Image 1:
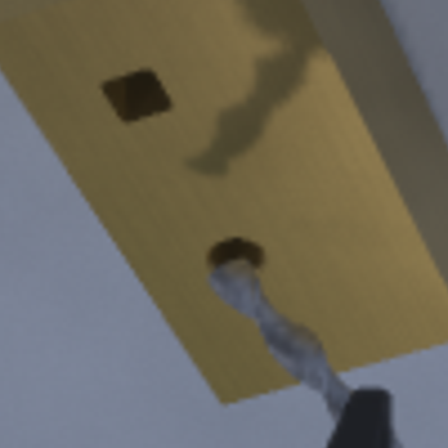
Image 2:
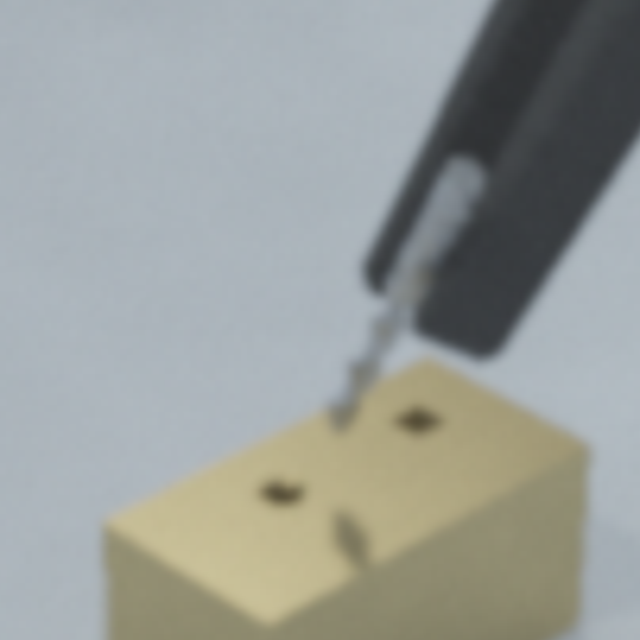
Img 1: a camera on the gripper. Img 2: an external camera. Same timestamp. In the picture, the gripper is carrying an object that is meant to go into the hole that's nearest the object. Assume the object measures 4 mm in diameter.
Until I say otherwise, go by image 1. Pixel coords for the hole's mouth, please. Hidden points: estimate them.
(236, 260)
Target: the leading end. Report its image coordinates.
(226, 270)
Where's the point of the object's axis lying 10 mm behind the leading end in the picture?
(289, 339)
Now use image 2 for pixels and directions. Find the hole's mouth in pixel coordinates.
(282, 492)
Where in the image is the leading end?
(335, 420)
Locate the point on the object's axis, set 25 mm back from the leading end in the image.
(390, 318)
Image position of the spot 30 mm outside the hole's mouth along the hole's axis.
(285, 259)
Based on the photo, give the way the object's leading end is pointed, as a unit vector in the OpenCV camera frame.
[-0.29, 0.43, 0.85]
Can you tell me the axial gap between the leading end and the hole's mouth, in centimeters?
0.77
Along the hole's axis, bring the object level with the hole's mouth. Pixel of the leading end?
(334, 478)
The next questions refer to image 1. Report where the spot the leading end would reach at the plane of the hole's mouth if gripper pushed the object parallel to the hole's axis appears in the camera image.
(228, 209)
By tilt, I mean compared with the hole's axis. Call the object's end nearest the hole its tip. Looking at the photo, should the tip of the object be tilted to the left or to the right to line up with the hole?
To the right.
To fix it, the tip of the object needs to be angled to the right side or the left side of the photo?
It needs to be angled to the right side.
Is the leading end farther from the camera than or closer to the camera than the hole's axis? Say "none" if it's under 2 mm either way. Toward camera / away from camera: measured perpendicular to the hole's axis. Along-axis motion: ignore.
closer
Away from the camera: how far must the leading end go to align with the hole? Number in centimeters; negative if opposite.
+0.64
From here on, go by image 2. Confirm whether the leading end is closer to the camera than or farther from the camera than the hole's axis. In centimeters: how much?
0.30 cm farther
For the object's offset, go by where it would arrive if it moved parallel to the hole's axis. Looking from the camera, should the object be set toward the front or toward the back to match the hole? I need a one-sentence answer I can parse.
It should be set toward the front.
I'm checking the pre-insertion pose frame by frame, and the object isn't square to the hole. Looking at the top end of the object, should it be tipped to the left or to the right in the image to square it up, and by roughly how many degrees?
To the left, about 12°
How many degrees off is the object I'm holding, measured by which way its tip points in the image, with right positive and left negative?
-12°
